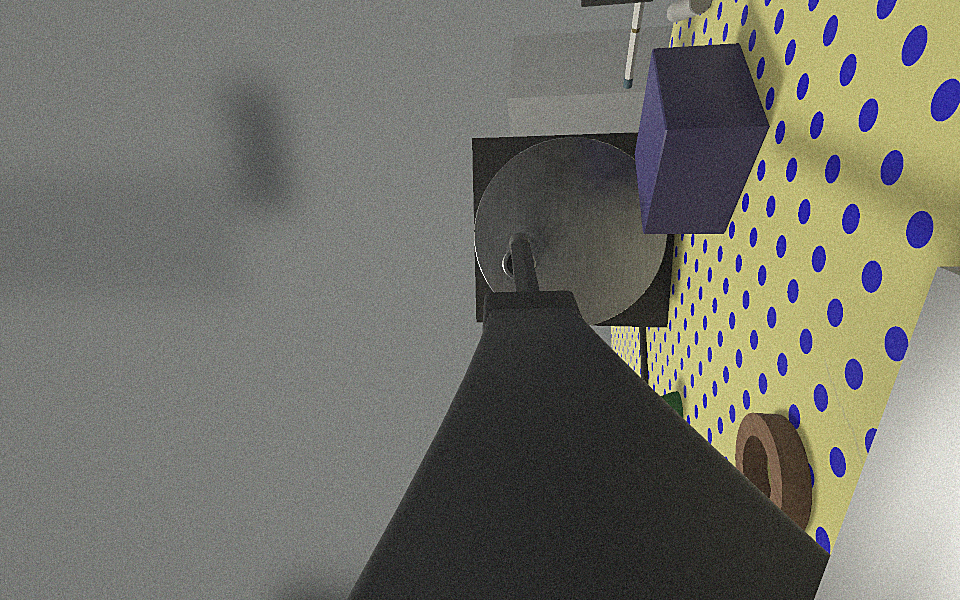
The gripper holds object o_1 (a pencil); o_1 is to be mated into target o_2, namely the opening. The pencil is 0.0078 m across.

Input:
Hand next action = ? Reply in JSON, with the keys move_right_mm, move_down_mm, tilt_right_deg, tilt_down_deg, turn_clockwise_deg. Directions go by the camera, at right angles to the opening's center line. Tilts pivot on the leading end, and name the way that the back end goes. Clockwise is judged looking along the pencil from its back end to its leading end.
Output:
{"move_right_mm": -2.5, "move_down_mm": 14.1, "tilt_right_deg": -8, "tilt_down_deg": -10, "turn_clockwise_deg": 0}

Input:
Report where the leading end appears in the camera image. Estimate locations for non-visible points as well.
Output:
(519, 241)

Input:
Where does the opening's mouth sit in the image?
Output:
(518, 264)

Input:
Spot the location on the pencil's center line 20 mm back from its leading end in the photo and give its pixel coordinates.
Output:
(521, 258)

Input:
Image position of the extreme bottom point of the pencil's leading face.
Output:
(519, 248)

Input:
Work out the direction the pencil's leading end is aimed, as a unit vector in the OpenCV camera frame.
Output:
[0.03, -0.41, 0.91]

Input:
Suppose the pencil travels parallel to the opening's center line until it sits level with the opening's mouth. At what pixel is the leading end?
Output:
(525, 232)

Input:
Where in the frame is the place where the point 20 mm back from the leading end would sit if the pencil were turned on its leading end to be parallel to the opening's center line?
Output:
(514, 248)

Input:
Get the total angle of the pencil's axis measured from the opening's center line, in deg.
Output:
13°
